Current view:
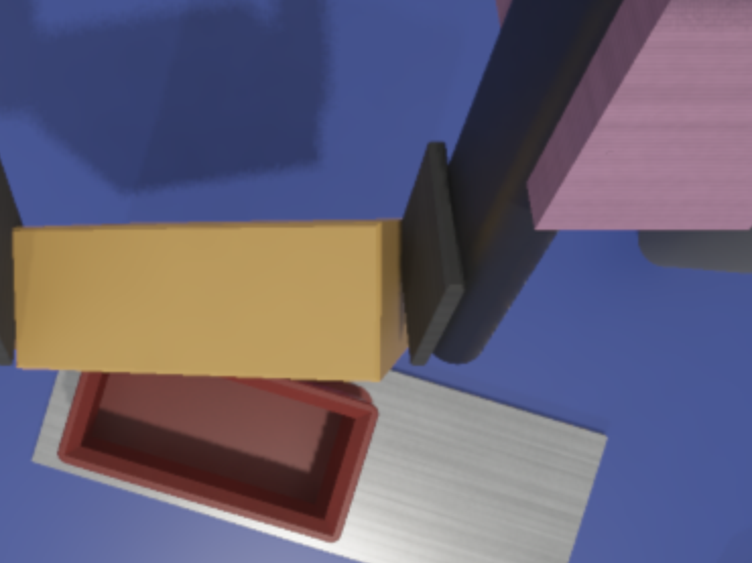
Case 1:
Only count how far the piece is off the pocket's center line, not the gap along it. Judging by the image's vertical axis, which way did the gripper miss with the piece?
Up

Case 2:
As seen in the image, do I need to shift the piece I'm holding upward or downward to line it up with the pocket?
downward

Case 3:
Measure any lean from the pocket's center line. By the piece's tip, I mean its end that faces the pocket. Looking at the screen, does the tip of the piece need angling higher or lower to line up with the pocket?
Lower

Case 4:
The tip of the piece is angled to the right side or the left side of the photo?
It is angled to the right side.

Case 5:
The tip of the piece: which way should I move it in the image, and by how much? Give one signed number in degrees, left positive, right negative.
18°

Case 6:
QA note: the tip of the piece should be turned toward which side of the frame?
Left

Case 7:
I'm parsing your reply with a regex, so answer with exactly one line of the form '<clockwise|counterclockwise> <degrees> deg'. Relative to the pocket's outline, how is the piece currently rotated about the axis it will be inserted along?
counterclockwise 17 deg

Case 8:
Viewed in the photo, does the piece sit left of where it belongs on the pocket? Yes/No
No
